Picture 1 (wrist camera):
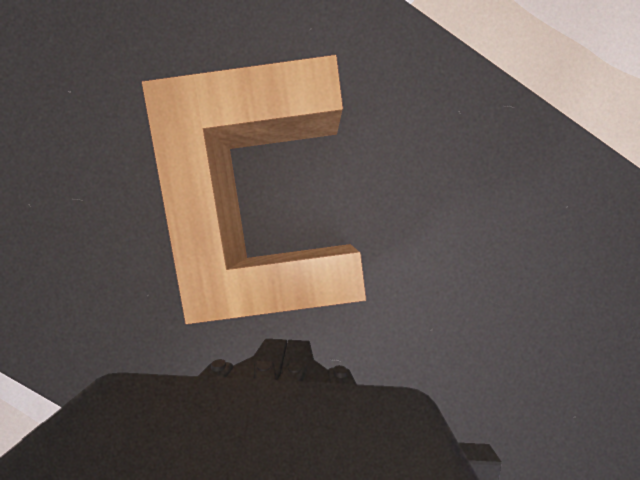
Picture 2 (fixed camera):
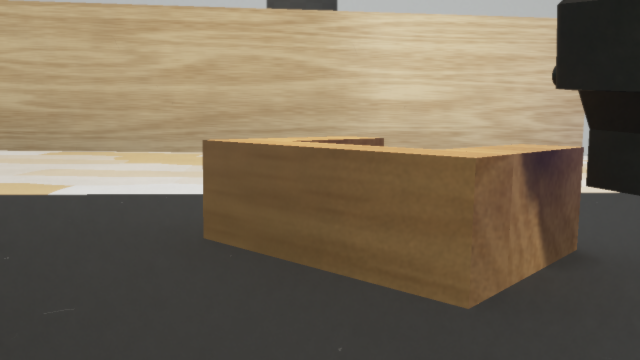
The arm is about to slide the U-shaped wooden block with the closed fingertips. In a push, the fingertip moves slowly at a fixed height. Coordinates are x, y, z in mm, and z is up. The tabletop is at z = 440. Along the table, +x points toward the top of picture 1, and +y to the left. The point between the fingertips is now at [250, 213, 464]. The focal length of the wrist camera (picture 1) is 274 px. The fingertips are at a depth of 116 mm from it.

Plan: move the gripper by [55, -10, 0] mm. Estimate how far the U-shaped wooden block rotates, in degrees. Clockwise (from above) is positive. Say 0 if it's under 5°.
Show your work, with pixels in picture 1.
The push goes from [286, 360] to [310, 229].
In picture 1, it goes mostly up.
The center of mass is at [249, 199]. Projected to the push's height, it's at [244, 198].
The push's line passes right of the center of mass.
Pushing up, right of the center of mass, turns it counterclockwise.
Answer: -17

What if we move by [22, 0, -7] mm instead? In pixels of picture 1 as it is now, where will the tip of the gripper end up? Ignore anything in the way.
[287, 302]

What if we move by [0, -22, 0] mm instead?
[339, 360]

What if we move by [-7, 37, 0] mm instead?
[200, 377]

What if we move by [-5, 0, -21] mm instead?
[291, 348]

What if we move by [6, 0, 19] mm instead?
[280, 371]
